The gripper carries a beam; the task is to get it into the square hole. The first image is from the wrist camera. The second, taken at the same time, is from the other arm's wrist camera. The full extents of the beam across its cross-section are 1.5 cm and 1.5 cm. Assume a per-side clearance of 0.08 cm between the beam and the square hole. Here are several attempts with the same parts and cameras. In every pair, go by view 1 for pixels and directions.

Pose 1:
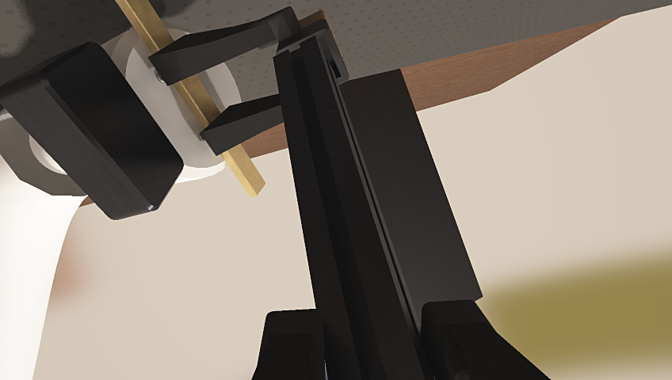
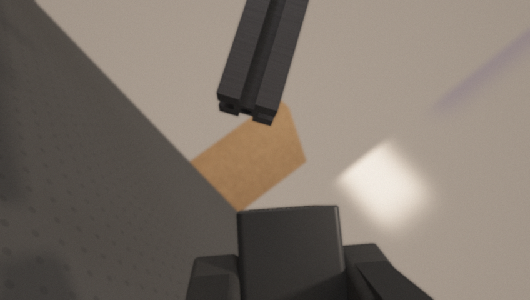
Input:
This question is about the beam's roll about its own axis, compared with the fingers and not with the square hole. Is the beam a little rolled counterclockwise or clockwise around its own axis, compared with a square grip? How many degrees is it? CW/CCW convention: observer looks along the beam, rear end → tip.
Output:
24° counterclockwise
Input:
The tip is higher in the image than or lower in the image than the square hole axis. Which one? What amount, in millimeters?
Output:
7 mm higher
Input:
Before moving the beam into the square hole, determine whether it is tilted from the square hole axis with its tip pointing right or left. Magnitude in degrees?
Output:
8° left
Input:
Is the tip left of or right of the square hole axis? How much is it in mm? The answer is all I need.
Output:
3 mm left
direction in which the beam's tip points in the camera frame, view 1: [-0.19, -0.75, 0.63]

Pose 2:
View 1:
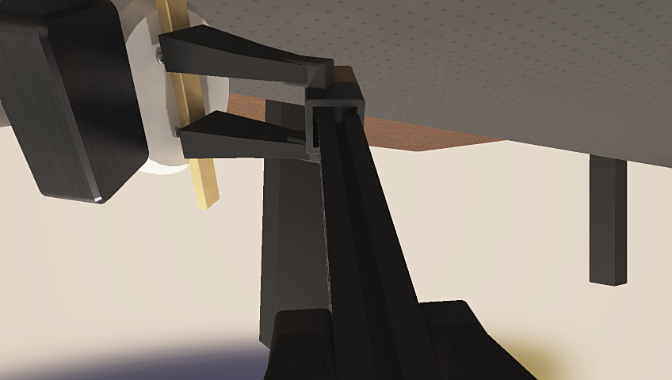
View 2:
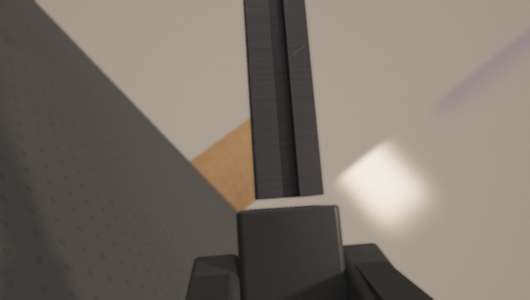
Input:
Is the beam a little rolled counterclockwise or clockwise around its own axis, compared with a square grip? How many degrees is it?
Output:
0°
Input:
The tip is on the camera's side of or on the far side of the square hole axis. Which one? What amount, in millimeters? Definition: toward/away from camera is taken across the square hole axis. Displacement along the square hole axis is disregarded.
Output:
2 mm to the far side
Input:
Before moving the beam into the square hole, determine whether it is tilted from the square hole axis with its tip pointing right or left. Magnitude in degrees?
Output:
0°
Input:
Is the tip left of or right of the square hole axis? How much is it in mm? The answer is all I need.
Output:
1 mm right
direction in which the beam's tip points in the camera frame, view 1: [-0.07, -0.53, 0.85]

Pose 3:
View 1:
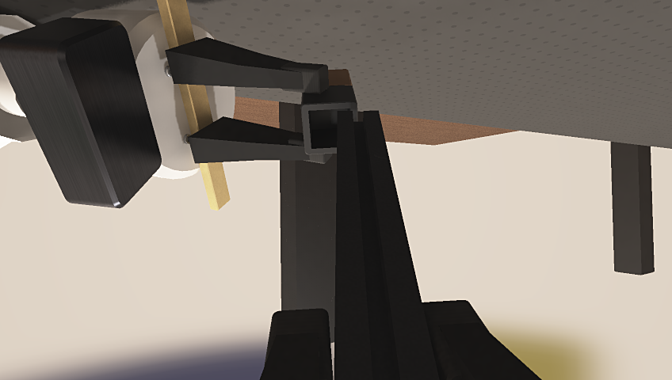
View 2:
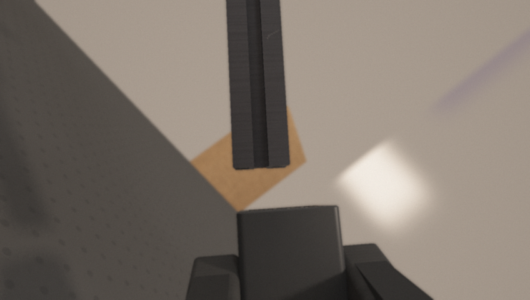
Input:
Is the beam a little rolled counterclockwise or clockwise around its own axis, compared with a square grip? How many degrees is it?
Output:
0°
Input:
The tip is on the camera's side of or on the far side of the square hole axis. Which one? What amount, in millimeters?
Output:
3 mm to the camera's side
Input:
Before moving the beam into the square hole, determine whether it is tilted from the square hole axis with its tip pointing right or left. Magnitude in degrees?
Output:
3° right
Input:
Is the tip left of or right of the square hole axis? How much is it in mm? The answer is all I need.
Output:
10 mm right
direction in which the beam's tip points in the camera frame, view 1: [0.01, -0.54, 0.84]
